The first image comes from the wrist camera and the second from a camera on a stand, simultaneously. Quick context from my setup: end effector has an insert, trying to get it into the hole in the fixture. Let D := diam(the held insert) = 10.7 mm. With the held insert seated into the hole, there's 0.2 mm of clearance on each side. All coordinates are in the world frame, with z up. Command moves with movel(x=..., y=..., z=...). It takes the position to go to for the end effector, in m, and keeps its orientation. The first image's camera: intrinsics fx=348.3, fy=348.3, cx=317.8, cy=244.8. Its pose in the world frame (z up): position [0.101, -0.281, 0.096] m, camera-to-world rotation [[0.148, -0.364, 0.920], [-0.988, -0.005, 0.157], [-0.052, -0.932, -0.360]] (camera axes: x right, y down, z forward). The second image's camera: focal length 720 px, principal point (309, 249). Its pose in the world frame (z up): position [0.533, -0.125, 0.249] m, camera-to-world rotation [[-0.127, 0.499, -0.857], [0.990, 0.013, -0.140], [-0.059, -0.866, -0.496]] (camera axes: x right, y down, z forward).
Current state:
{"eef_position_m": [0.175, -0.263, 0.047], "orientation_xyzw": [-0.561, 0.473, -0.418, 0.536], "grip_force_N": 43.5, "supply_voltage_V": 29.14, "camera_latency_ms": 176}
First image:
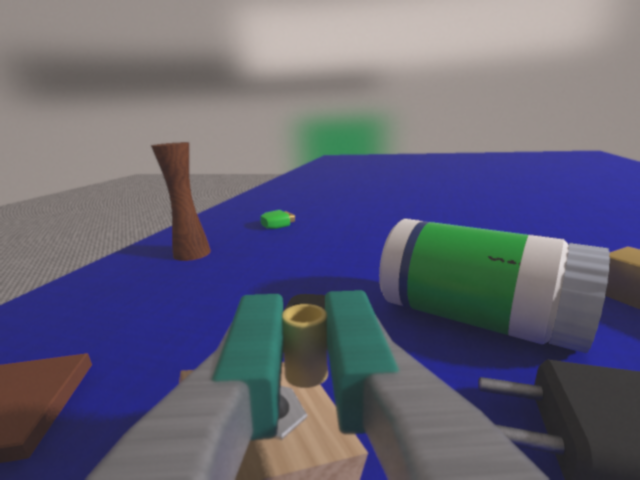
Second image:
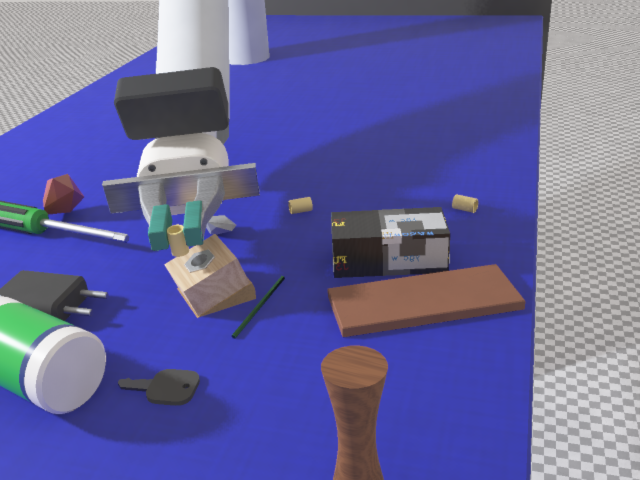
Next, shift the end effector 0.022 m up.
movel(x=0.175, y=-0.263, z=0.069)
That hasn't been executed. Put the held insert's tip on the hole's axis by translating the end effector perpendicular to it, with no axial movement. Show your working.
Now at [0.175, -0.263, 0.047]
Move by [-0.001, 0.007, 0.002]
x: 0.175 - 0.001 = 0.174
y: -0.263 + 0.007 = -0.256
z: 0.047 + 0.002 = 0.049
=> movel(x=0.174, y=-0.256, z=0.049)
